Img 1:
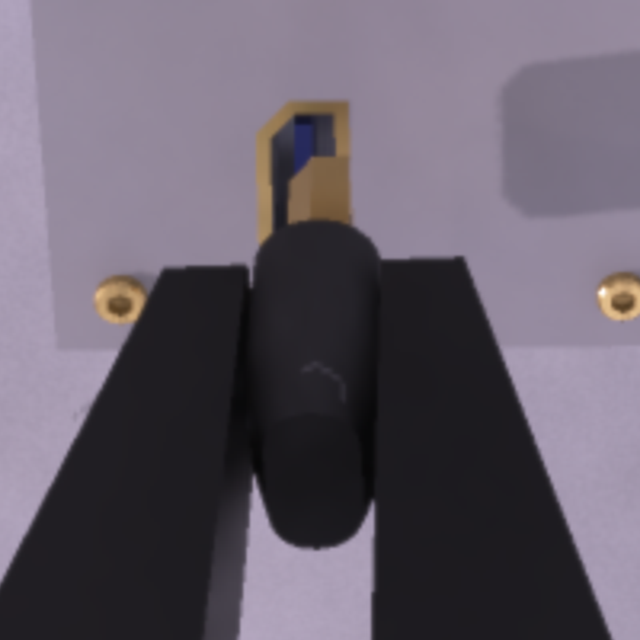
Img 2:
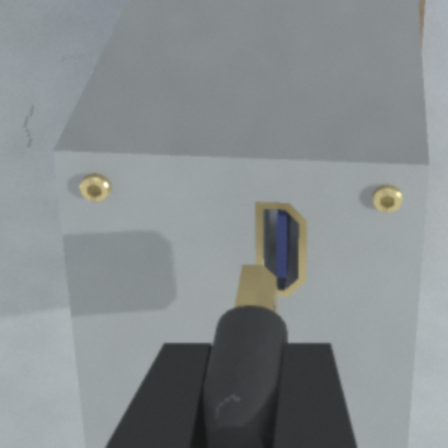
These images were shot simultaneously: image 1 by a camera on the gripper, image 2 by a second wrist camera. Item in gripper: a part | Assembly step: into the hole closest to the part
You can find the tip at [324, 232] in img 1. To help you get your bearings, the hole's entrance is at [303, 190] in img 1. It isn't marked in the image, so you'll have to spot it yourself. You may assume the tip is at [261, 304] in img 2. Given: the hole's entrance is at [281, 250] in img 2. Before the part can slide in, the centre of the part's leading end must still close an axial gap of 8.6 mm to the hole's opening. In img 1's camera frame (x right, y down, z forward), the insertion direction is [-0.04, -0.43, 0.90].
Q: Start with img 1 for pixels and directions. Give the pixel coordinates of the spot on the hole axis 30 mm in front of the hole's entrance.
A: [285, 457]
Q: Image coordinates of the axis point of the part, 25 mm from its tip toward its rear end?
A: [314, 466]
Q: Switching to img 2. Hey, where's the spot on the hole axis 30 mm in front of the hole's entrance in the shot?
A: [259, 413]
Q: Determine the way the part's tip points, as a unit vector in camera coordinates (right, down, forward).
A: [0.01, -0.44, 0.90]
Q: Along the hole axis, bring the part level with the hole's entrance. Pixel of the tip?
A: [267, 263]
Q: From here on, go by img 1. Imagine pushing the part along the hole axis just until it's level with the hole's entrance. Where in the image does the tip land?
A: [327, 165]
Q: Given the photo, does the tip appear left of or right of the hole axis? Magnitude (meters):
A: Right, 0.0018 m
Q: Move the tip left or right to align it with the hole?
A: Left
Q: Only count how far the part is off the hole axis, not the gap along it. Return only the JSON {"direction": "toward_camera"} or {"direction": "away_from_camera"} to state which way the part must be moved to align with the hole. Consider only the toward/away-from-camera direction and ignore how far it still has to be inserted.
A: {"direction": "away_from_camera"}
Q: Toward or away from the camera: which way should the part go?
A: Away from the camera
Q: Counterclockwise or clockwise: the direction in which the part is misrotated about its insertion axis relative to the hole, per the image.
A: counterclockwise
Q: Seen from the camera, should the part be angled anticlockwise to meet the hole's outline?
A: No
